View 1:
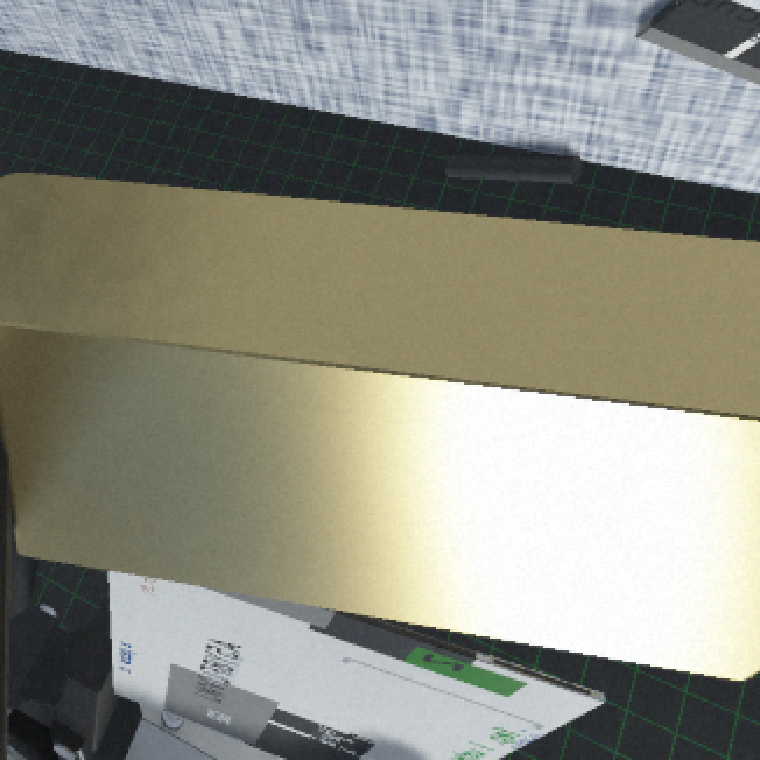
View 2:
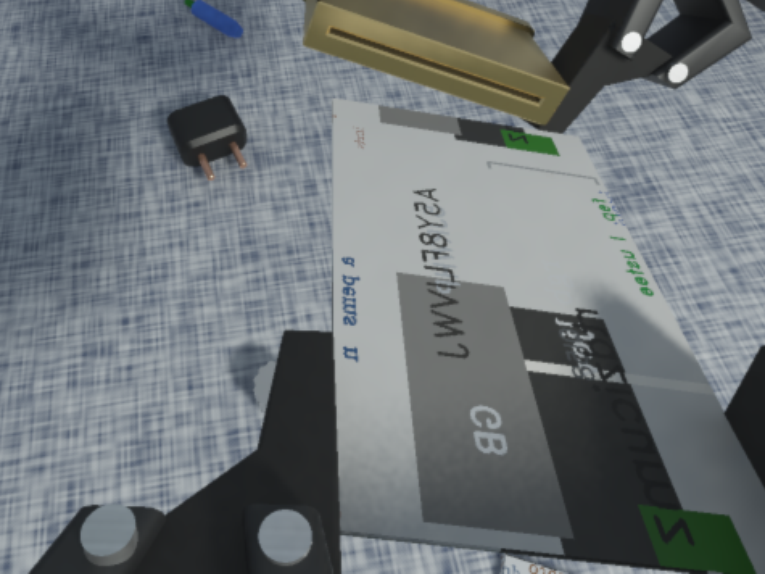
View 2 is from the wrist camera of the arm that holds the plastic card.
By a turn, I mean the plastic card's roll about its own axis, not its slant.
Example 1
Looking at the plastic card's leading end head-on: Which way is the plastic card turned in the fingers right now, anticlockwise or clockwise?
anticlockwise
